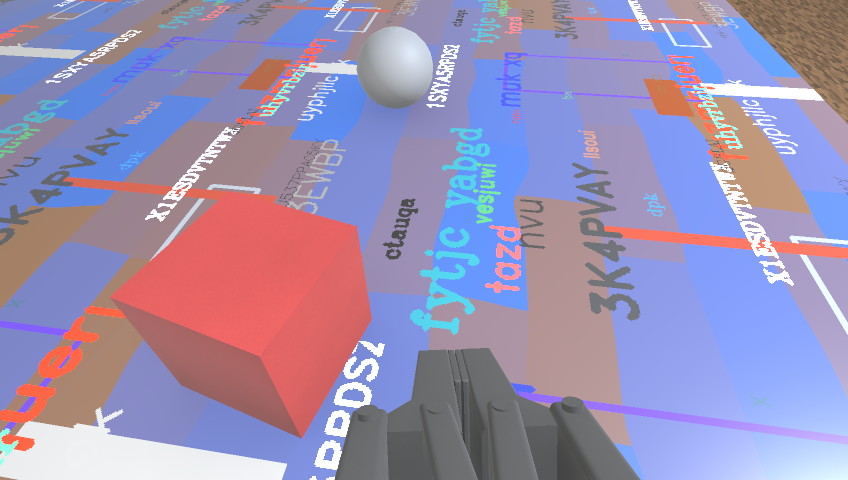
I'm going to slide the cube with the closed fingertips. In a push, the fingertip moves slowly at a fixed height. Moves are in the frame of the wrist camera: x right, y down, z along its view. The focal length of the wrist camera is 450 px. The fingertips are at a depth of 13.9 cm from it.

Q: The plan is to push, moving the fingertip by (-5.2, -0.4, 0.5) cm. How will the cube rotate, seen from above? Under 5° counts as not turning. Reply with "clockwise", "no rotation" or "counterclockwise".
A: clockwise

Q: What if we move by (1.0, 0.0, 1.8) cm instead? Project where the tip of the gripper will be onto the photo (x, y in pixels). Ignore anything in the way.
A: (480, 367)
